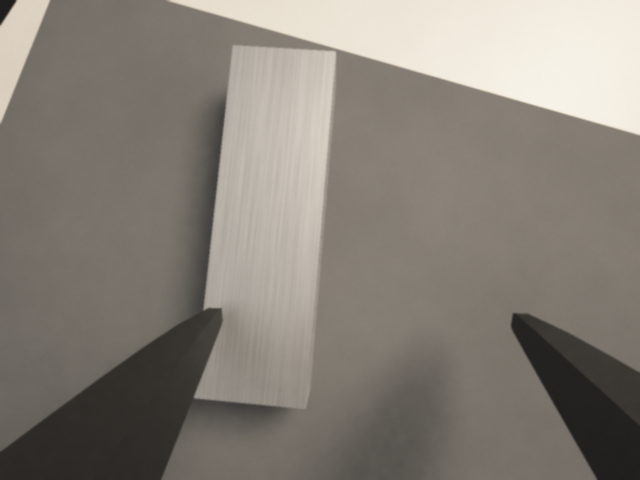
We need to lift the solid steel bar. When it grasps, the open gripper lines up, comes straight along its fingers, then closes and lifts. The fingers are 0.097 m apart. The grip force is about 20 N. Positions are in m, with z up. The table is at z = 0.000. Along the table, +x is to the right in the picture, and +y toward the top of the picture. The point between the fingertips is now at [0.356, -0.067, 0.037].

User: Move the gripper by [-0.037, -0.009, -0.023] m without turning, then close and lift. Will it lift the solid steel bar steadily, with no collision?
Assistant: No

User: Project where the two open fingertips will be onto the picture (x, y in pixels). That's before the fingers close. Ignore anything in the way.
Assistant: [145, 333] and [392, 338]

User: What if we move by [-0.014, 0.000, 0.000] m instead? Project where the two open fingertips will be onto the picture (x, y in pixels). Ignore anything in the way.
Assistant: [181, 314] and [468, 319]

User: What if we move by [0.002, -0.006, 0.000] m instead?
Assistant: [227, 330] and [517, 336]

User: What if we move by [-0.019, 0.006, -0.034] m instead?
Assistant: [198, 293] and [429, 297]

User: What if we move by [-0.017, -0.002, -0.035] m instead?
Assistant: [204, 313] and [435, 317]

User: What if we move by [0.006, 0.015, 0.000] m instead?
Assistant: [239, 269] and [526, 273]
